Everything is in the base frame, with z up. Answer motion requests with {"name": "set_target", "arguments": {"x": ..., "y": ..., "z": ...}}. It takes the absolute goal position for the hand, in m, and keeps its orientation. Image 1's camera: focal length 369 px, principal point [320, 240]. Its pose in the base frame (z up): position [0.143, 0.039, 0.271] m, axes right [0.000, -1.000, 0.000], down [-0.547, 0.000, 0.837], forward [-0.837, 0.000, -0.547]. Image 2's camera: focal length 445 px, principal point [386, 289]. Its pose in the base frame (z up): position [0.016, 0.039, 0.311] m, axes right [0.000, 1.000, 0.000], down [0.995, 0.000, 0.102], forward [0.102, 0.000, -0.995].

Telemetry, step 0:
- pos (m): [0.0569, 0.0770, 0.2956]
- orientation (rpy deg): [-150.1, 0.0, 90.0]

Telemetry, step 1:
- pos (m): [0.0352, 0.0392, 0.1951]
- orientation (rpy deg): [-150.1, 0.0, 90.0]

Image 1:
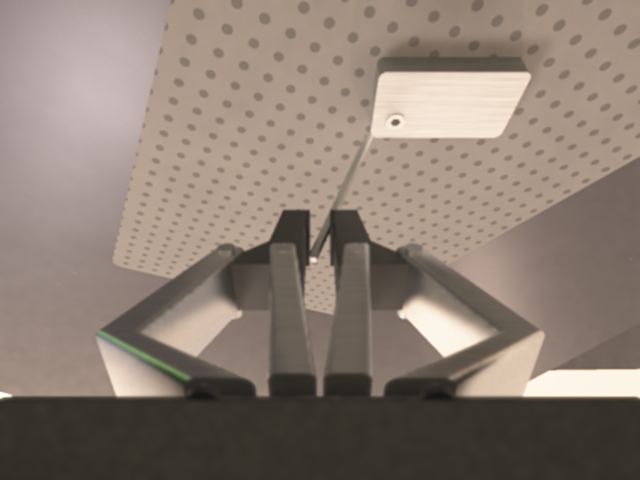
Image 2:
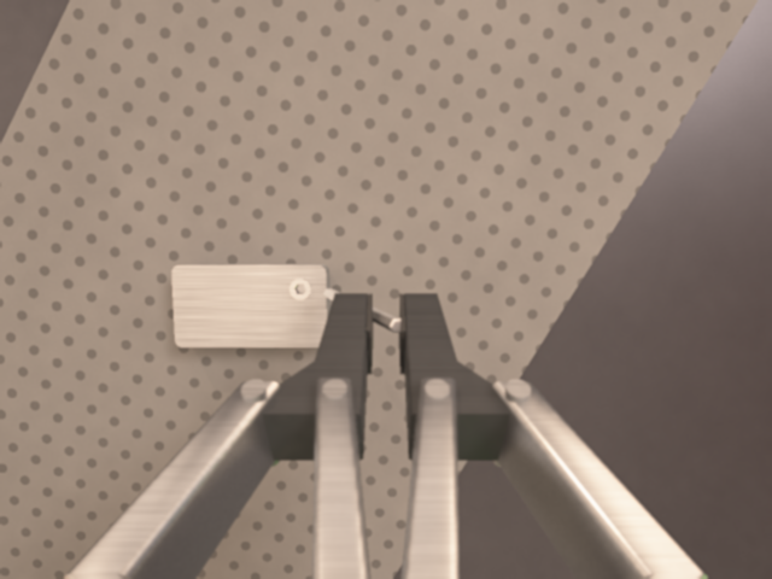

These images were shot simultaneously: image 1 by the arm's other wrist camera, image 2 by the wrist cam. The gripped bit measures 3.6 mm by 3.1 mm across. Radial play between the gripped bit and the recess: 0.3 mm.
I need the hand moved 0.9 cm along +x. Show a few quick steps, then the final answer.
Now at [0.0352, 0.0392, 0.1951]
Move by [0.0090, 0.0000, 0.0000]
x: 0.0352 + 0.0090 = 0.0442
y: 0.0392 + 0.0000 = 0.0392
z: 0.1951 + 0.0000 = 0.1951
Answer: {"name": "set_target", "arguments": {"x": 0.0442, "y": 0.0392, "z": 0.1951}}
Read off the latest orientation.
[-150.1, 0.0, 90.0]
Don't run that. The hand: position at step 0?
[0.0569, 0.0770, 0.2956]
